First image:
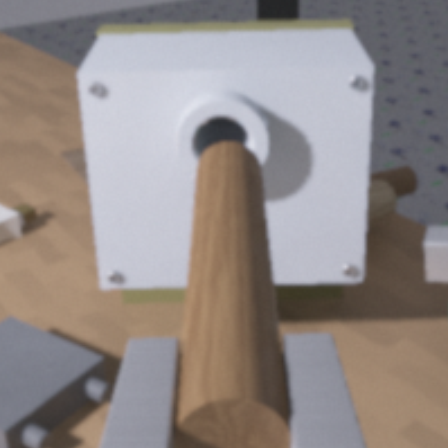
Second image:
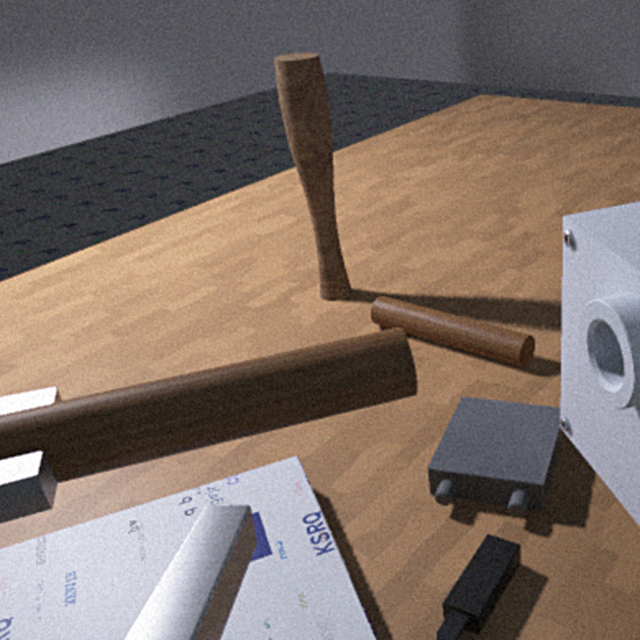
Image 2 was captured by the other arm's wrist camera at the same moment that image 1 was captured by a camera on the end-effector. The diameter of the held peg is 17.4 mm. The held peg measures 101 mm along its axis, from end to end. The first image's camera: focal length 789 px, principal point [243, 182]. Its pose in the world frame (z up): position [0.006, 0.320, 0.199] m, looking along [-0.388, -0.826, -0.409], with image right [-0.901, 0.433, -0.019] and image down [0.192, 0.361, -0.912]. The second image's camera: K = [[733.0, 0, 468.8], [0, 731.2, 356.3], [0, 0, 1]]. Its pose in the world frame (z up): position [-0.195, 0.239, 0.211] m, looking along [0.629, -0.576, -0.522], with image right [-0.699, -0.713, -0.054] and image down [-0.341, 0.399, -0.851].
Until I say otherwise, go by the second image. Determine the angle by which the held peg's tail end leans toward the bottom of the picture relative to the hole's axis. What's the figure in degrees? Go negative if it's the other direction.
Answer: 0
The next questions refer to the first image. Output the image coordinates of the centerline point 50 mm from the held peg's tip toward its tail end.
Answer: [230, 269]
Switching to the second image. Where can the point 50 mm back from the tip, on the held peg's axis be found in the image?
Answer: [195, 410]
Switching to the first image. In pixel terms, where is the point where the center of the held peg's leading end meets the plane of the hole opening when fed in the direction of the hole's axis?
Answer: [228, 104]
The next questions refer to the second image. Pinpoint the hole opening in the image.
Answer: [604, 355]
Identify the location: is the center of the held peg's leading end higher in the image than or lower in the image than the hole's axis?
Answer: Higher
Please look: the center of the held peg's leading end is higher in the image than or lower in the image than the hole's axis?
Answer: Higher
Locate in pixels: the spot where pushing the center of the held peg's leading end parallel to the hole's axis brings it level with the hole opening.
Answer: [611, 314]
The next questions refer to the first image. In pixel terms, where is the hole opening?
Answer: [222, 144]
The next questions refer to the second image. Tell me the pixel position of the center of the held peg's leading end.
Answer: [407, 361]
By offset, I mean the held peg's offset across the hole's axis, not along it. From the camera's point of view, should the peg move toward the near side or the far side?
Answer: Toward the far side.
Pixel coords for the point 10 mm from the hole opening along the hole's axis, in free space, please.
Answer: [572, 363]
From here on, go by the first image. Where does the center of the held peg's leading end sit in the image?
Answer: [229, 172]
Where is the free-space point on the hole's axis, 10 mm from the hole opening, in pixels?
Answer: [222, 155]
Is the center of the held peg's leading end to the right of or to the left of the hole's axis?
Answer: Right
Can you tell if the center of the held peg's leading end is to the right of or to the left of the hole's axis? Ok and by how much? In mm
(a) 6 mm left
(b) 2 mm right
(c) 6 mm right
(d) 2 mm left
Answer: b
